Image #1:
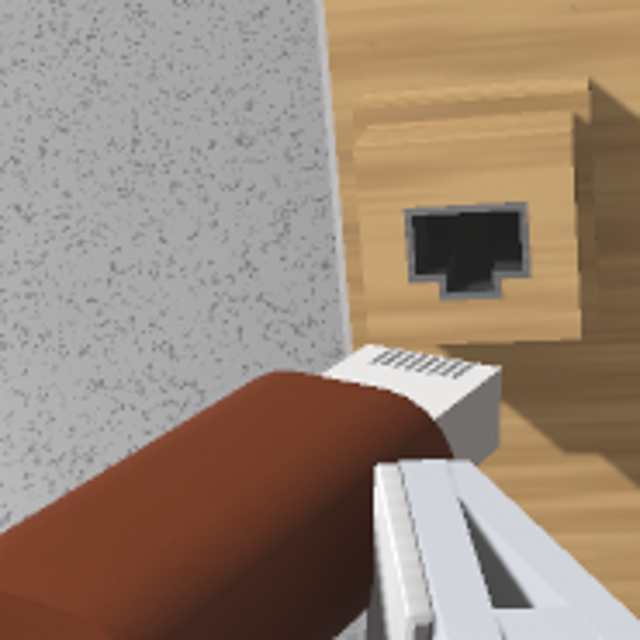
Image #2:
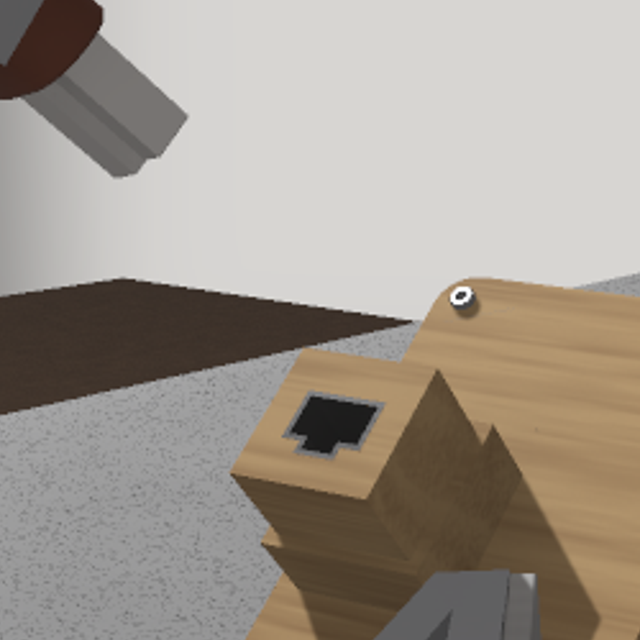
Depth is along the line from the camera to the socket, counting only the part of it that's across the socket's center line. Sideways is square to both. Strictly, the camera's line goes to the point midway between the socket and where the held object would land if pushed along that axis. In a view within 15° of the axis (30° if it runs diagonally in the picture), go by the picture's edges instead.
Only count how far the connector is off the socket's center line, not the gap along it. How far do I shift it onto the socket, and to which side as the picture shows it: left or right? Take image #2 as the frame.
0.8 mm to the left
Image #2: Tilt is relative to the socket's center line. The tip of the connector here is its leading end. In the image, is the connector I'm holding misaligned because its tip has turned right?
Yes
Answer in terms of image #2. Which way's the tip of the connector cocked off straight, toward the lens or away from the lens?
Toward
